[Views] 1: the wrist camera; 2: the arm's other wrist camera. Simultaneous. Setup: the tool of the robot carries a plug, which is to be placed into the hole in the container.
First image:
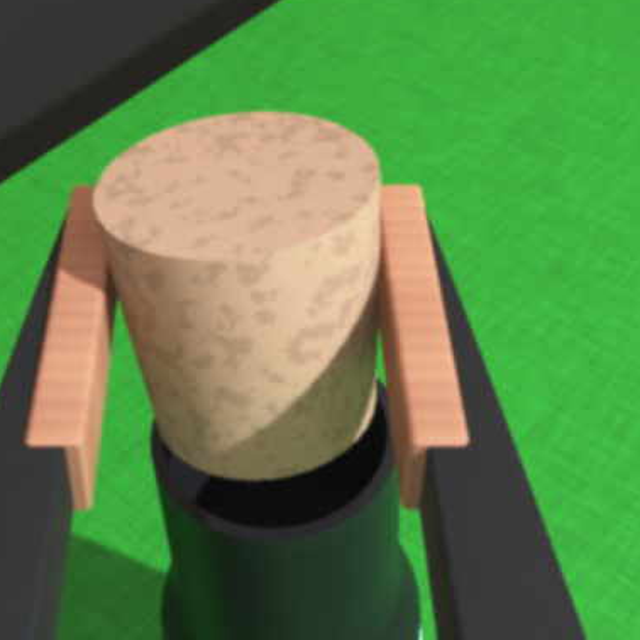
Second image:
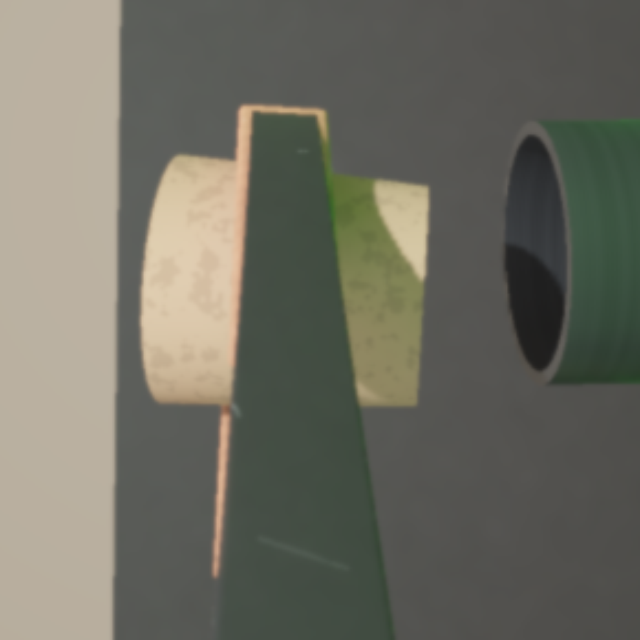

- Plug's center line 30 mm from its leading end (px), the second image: (204, 279)
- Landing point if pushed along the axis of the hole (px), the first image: (272, 475)
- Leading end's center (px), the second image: (422, 295)
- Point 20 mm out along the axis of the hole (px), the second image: (390, 253)

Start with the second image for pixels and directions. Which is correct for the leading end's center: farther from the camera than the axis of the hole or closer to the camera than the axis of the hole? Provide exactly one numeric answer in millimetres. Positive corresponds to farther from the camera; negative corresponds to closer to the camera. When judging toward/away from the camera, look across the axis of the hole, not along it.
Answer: -5.5

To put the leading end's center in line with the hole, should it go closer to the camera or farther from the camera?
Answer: Farther
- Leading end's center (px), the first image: (264, 399)
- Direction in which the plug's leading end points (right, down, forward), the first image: [0.11, 0.87, 0.48]
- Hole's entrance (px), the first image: (274, 430)
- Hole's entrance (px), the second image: (532, 251)
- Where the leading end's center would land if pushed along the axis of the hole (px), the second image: (544, 293)
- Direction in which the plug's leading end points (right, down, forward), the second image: [0.99, 0.06, -0.14]
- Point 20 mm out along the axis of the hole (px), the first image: (266, 337)

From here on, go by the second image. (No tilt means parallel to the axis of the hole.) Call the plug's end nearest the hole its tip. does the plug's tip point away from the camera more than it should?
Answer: no

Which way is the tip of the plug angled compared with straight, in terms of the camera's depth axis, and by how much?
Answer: Toward the camera, 8.6°

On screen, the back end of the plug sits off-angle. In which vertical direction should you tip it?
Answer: Down
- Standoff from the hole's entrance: 16.6 mm
